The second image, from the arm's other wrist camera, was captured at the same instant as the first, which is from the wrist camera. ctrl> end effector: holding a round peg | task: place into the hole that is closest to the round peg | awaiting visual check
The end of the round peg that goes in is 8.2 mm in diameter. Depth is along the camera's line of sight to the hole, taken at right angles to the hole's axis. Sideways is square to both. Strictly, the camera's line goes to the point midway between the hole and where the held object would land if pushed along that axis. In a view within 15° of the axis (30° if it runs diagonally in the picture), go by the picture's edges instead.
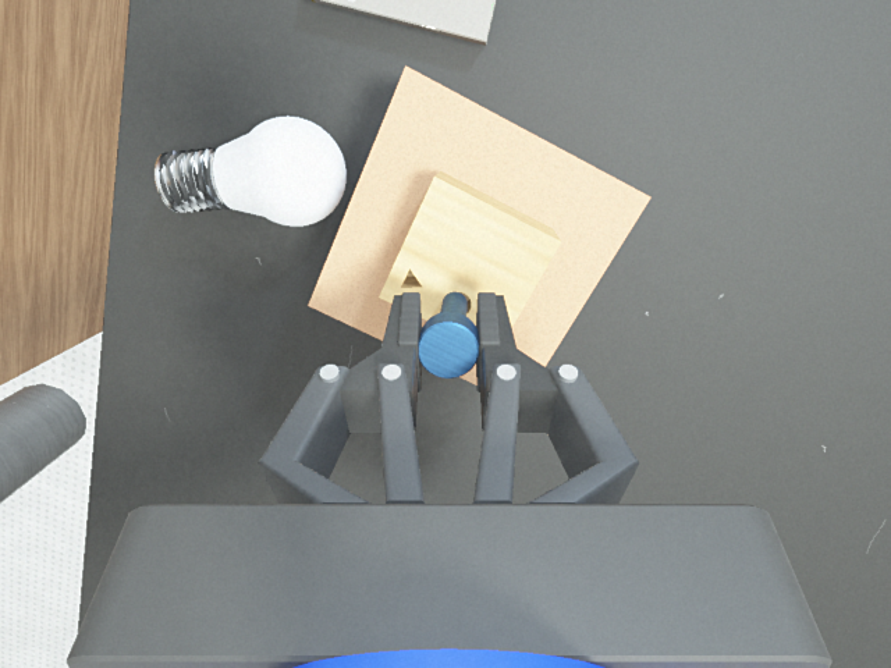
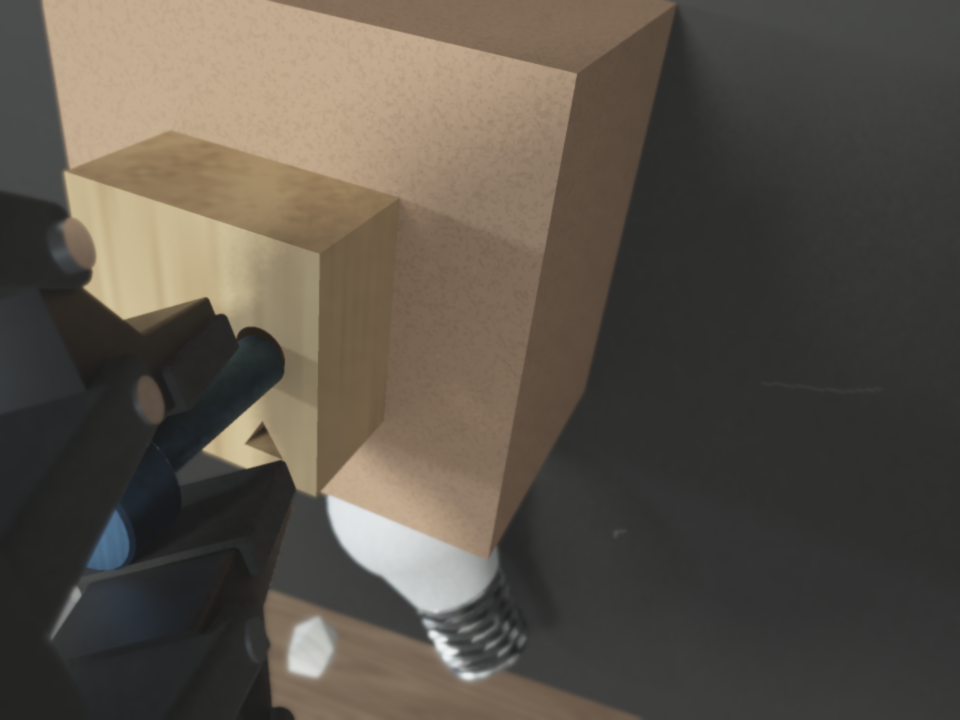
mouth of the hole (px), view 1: (458, 304)
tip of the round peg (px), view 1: (454, 303)
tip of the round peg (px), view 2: (260, 360)
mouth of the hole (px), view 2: (260, 352)
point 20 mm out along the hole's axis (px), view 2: (167, 426)
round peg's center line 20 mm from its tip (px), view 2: (171, 434)
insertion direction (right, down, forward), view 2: [0.39, -0.48, 0.79]
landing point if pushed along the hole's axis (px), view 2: (261, 359)
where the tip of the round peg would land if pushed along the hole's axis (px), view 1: (454, 303)

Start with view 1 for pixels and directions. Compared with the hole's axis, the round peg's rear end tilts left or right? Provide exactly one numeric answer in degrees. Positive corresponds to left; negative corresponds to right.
-1

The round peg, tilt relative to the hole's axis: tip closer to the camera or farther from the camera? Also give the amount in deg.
closer, 2 degrees

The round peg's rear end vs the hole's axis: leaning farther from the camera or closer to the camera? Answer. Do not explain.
farther

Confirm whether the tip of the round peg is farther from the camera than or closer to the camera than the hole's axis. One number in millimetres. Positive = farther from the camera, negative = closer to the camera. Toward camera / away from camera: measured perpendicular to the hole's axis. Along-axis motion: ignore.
-0.2
